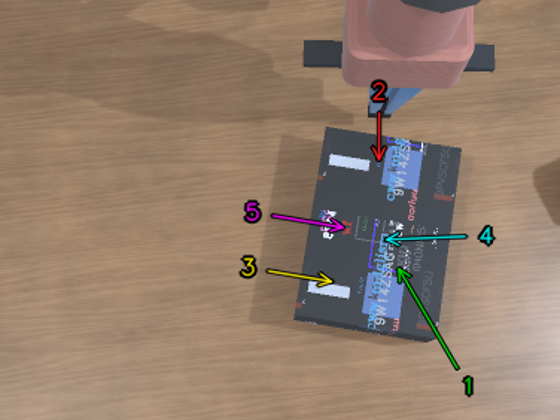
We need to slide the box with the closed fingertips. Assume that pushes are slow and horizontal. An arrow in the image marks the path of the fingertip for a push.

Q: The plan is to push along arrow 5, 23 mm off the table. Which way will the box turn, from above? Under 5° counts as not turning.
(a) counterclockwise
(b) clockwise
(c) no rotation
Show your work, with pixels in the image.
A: The push goes from (272, 215) to (342, 227).
In the image, it goes mostly right.
The center of mass is at (376, 235).
The push's line passes through the center of mass.
Pushing right, through the center of mass, slides it with almost no turn.
Answer: c
